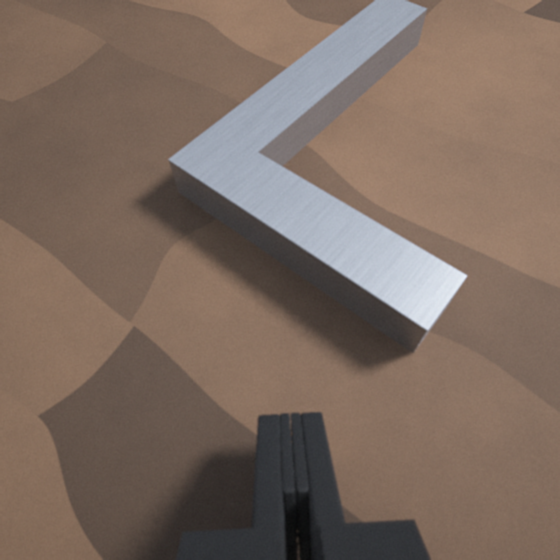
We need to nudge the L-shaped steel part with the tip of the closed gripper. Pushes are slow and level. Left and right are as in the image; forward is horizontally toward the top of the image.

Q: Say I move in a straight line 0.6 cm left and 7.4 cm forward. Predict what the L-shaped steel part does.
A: It slides along with almost no turn.
